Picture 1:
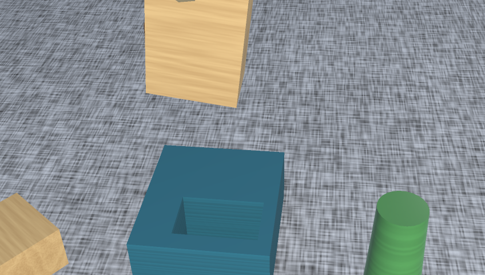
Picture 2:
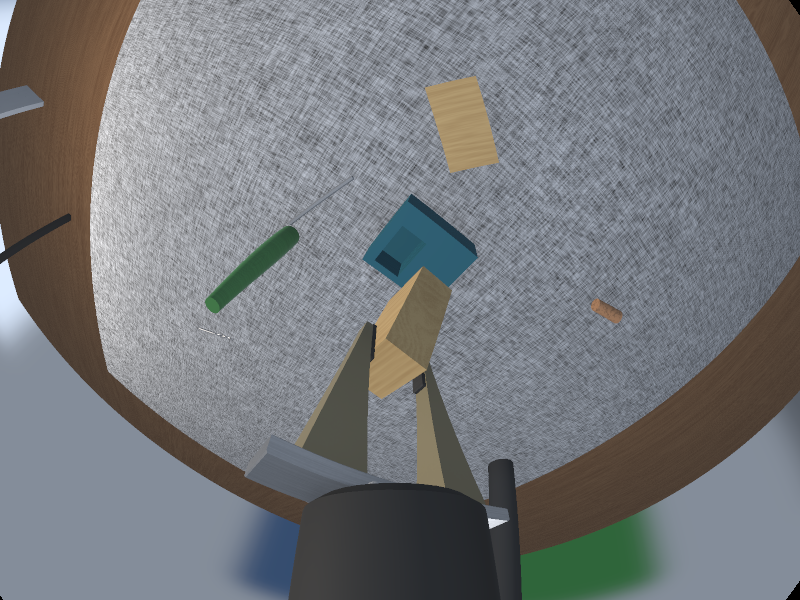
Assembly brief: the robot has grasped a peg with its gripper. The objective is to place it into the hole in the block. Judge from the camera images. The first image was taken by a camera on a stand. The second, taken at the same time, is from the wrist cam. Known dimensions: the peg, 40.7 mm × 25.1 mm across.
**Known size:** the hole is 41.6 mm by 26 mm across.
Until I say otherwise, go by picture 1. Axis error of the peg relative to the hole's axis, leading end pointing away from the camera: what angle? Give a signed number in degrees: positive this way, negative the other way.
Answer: 8
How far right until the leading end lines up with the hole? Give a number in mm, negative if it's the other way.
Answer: 5.2
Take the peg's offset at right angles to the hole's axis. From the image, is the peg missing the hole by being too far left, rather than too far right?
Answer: Yes
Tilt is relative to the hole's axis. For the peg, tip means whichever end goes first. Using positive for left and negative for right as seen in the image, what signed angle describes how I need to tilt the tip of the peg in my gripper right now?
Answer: -6°
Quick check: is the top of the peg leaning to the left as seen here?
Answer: No.
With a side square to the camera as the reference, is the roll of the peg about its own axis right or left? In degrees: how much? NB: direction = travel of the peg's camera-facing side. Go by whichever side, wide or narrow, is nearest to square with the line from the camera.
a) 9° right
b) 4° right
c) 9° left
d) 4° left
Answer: c
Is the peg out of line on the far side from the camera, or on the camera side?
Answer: On the far side from the camera, 21.0 mm.
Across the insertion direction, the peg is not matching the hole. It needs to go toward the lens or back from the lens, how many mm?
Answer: Toward the lens, 21.0 mm.
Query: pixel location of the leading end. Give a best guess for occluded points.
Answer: (196, 82)
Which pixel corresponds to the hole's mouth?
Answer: (218, 217)
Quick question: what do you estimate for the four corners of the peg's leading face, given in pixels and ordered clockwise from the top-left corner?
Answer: (159, 59), (244, 72), (236, 107), (145, 92)
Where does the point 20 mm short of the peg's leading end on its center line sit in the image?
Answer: (198, 47)
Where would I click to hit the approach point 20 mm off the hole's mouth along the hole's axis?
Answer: (216, 186)
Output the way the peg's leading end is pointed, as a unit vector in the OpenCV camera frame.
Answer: [-0.09, 0.71, 0.70]
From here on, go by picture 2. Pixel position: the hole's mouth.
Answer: (399, 252)
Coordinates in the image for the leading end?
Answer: (418, 296)
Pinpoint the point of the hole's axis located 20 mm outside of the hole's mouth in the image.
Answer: (396, 261)
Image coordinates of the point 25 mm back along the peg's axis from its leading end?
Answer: (408, 317)
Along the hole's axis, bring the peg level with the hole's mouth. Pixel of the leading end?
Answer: (424, 257)
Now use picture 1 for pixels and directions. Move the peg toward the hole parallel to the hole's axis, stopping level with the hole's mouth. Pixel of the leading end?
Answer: (205, 190)
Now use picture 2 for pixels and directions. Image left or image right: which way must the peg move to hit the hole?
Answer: Image left
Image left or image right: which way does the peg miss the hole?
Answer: Image right
